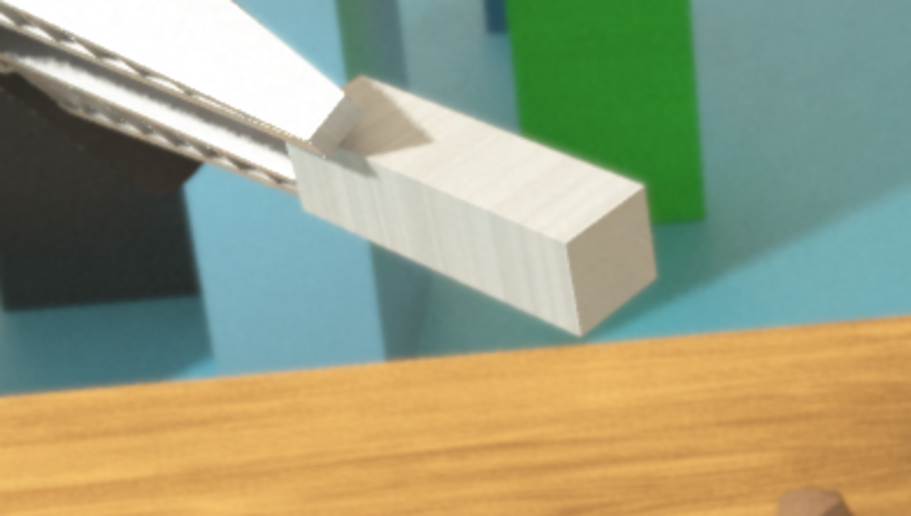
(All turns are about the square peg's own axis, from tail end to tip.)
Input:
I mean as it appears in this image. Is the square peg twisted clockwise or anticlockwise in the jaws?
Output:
Clockwise

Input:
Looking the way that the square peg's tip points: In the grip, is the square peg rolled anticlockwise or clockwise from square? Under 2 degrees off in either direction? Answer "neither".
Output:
Anticlockwise

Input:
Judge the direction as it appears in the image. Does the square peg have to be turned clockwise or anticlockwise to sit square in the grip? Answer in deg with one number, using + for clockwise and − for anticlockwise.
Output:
-29

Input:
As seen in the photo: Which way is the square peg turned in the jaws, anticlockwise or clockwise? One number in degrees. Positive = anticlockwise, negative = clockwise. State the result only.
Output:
-29
